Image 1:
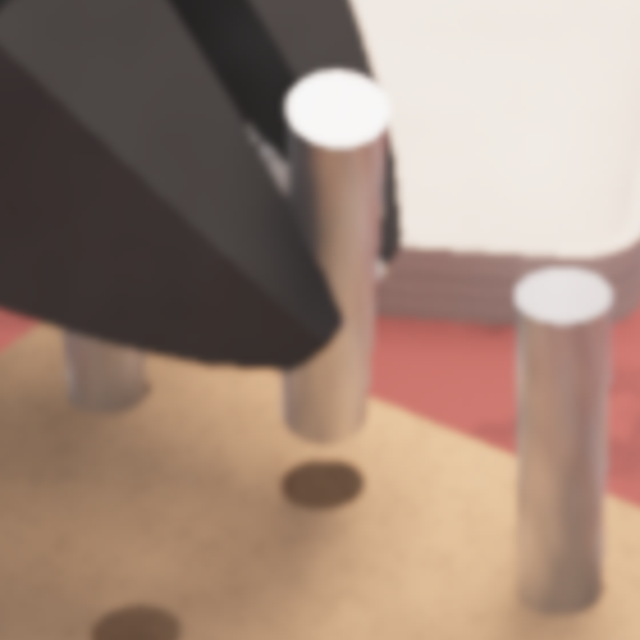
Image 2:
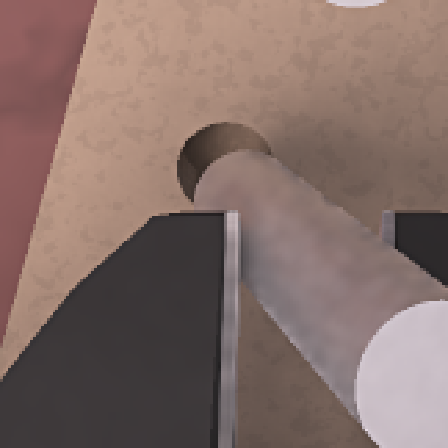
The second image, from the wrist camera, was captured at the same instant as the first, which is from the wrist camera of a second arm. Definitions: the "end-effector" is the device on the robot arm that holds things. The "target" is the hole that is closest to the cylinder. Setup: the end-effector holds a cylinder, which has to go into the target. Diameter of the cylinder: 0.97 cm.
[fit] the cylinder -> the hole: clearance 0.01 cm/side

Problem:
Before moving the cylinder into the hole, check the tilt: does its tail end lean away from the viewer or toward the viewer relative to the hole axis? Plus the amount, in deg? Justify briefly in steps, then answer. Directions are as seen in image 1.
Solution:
If it were straight, the cylinder would be seen about 55° from end-on
It's seen about 39° from end-on
Its tail end leans 55 - 39 = 16° toward the viewer, so its tip points away from the viewer
Answer: toward, 16 degrees
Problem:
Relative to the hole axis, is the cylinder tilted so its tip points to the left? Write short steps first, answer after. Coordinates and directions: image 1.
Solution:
Tip at (324, 411)
30 mm back along its center line: (332, 229)
If it were straight, that would be at (312, 180)
The difference has a component of 17.6 px to the right
At about 9.56 px/mm, that's 17.6 / 9.56 = 1.8 mm
Its tail end leans asin(1.8 / 30) = 3° that way, so its tip points to the left
Answer: yes
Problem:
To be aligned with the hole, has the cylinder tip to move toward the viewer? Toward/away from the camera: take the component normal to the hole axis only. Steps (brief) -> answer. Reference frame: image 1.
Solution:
Image 1: tip at (324, 411), hole at (323, 483)
Image 2: tip at (244, 201), hole at (226, 169)
Let g be the gap along the axis, d the offset away from image 1's camera, and s the offset to the right in image 1
s ≈ 0.5 mm
In image 1 it looks 8.1 mm out along the axis: 0.8 g + 0.6 d = 8.1
In image 2 it looks 1.8 mm across the axis (right is positive): -0.91 d - 0.42 s = 1.8
Solving: g = 11.8 mm, d = -2.2 mm
Answer: no
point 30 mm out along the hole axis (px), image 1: (311, 263)
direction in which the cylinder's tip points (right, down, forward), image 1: [-0.04, 0.59, 0.81]
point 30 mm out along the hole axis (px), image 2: (223, 308)
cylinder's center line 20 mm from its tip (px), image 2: (304, 258)
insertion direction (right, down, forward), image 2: [-0.05, -0.25, 0.97]
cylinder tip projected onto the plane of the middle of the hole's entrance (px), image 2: (244, 156)
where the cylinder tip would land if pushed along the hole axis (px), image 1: (328, 495)
